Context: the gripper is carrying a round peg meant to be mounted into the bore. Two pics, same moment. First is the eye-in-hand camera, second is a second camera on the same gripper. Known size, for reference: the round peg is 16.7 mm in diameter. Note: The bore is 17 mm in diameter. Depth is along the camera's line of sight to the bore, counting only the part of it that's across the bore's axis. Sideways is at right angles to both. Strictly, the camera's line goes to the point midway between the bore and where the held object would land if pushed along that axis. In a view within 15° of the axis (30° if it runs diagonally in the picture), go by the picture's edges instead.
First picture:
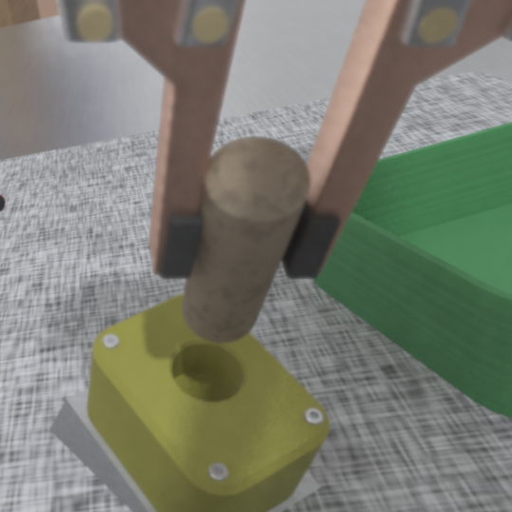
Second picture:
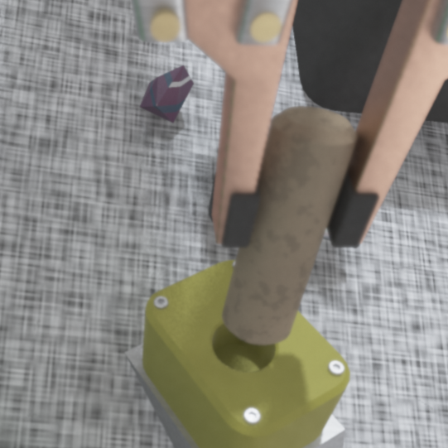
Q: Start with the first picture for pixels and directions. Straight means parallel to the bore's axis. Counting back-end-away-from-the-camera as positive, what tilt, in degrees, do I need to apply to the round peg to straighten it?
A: 15.9 degrees
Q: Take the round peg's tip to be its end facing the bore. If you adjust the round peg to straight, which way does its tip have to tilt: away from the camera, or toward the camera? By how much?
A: Toward the camera, 15.9 degrees
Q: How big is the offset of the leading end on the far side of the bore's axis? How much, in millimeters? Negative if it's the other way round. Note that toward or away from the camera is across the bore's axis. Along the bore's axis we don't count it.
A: 5.2
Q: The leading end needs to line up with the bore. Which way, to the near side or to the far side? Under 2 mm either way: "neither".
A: Near side
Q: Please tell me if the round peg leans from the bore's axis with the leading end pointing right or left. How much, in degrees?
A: Right, 0.1°
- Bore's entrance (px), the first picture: (208, 370)
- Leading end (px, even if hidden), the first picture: (218, 312)
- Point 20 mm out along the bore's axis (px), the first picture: (224, 315)
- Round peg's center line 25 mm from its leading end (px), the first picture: (234, 257)
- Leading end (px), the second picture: (254, 327)
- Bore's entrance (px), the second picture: (244, 343)
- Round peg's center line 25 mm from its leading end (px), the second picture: (280, 240)
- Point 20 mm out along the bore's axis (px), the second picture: (257, 296)
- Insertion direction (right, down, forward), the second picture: [0.00, 0.64, 0.77]
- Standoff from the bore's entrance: 14.6 mm
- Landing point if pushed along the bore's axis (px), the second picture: (244, 360)
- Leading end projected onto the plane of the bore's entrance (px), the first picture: (206, 351)
